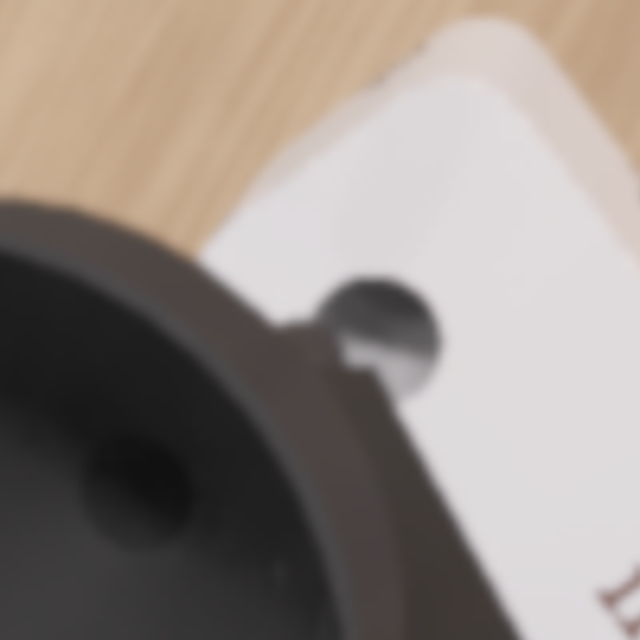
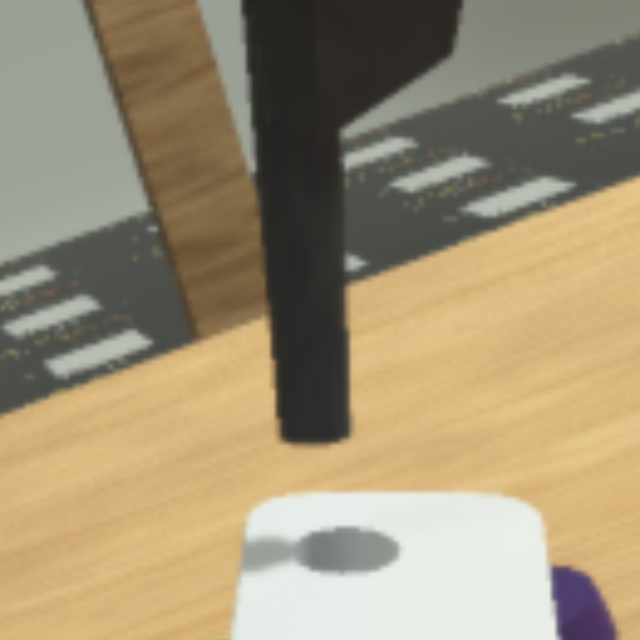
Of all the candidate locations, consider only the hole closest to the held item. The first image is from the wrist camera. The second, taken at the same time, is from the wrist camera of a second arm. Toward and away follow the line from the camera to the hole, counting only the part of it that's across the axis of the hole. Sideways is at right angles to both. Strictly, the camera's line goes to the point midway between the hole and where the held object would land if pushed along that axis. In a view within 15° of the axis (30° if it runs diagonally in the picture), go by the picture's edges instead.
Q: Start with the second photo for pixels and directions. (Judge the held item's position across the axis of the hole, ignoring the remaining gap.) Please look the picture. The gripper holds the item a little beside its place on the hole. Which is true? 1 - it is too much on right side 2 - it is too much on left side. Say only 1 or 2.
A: 2
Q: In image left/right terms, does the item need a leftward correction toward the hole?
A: No
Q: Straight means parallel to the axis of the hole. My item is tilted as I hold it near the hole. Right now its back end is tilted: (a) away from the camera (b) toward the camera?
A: a
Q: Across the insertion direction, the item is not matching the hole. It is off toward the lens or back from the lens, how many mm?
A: Back from the lens, 3.4 mm.
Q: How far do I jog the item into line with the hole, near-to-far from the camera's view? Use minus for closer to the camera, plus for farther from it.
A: -3.4 mm
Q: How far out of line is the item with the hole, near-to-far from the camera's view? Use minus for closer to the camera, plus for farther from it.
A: +3.4 mm
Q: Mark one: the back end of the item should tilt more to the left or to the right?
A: right
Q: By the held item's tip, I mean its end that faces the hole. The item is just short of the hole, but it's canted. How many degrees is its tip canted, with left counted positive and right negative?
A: -2°
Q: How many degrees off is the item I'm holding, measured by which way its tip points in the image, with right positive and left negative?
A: 2°
